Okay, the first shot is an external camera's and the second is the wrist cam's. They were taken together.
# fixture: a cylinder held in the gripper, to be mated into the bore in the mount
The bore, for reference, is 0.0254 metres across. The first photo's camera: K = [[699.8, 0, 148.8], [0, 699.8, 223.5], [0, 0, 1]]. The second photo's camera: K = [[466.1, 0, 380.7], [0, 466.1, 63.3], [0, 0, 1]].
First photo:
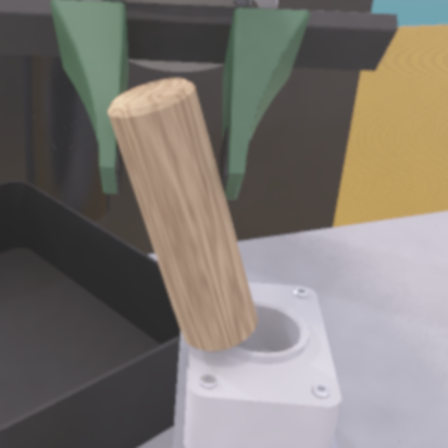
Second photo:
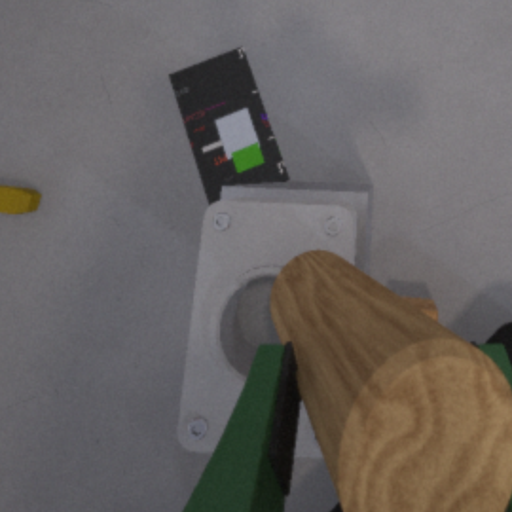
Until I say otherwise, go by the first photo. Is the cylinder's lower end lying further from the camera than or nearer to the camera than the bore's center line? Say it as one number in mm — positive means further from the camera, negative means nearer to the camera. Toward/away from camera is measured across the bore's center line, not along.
-11
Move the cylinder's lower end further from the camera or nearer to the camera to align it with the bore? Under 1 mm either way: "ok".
further
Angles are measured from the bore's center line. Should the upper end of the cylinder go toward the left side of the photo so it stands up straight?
No
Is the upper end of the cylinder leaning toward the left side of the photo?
Yes
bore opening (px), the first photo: (259, 326)
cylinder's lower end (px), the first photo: (221, 329)
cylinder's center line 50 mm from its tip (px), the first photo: (175, 181)
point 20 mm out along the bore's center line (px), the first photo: (266, 270)
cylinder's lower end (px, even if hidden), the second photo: (314, 295)
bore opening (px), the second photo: (266, 328)
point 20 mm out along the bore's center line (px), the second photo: (245, 357)
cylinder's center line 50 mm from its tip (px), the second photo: (373, 370)
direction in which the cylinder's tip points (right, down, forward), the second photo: [-0.32, 0.22, 0.92]
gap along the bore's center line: 4 mm
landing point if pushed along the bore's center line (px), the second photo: (316, 291)
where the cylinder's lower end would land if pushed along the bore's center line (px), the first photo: (220, 341)
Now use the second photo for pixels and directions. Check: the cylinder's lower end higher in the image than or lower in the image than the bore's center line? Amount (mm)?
higher, 9 mm
